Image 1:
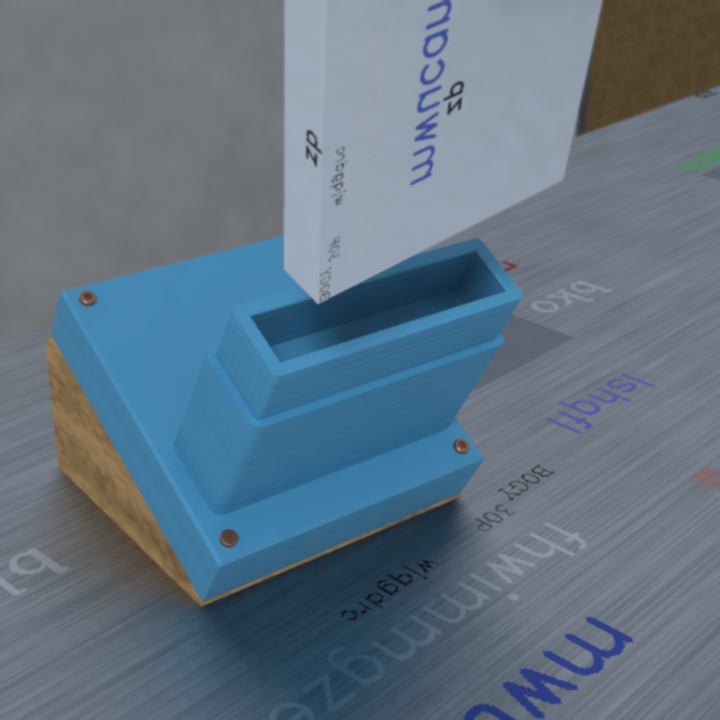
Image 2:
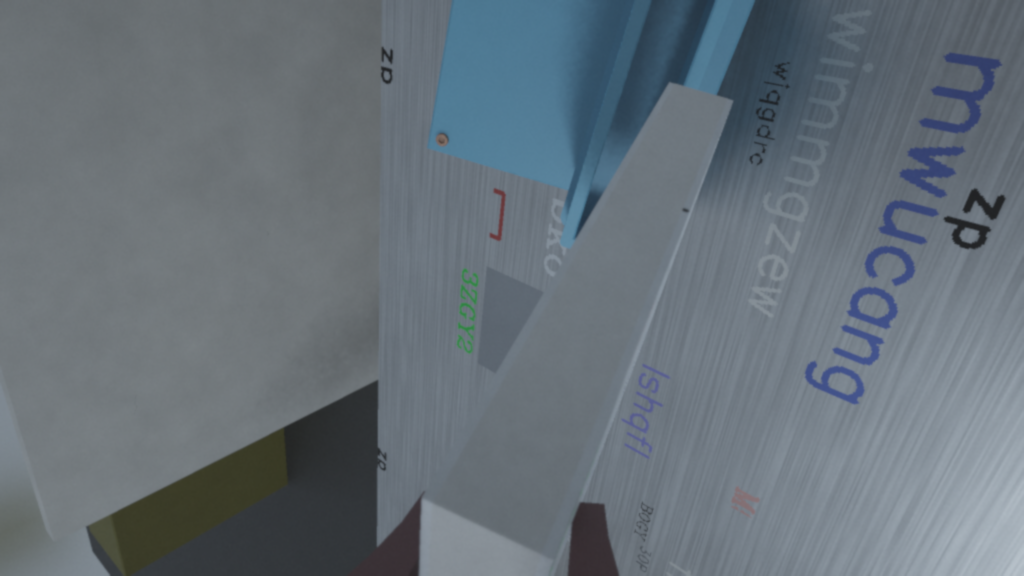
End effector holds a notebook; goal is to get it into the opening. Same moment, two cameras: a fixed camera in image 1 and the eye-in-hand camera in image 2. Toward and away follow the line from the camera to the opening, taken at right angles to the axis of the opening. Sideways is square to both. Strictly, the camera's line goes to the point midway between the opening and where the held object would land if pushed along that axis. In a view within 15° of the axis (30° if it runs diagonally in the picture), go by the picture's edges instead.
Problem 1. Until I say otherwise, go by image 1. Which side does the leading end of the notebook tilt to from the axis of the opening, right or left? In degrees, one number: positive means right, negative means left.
15
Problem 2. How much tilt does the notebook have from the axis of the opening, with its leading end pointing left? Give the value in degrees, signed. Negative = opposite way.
-15
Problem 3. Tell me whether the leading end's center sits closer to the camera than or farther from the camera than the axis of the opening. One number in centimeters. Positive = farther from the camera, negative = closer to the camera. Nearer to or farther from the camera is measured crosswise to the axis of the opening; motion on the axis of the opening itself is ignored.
-1.2
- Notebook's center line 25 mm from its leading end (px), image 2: [620, 308]
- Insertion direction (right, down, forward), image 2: [0.19, -0.50, 0.84]
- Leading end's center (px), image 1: [429, 222]
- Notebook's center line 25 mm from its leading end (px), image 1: [440, 129]
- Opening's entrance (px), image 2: [637, 131]
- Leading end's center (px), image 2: [652, 236]
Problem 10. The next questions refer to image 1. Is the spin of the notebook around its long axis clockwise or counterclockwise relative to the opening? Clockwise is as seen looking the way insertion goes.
Counterclockwise
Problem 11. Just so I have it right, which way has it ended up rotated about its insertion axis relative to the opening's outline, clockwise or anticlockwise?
Anticlockwise
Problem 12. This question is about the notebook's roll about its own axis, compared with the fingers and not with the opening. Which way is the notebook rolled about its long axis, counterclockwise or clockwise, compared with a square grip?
Clockwise
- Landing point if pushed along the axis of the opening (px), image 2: [653, 172]
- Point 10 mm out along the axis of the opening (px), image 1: [399, 274]
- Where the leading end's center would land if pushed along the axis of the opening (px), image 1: [372, 335]
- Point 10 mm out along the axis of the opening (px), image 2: [636, 143]
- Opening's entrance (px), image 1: [385, 301]
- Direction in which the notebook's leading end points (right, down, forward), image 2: [0.39, -0.60, 0.70]
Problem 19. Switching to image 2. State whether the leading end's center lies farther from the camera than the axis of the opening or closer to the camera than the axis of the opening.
Farther
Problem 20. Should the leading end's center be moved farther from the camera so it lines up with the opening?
No
